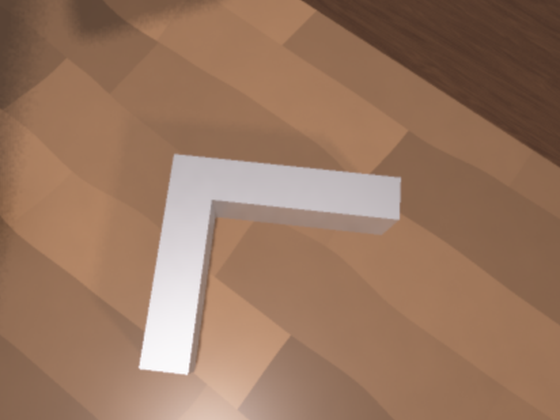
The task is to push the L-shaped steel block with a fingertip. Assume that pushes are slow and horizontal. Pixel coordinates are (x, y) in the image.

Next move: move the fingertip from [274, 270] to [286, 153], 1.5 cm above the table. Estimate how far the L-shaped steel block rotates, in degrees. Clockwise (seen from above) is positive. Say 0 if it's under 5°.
-26
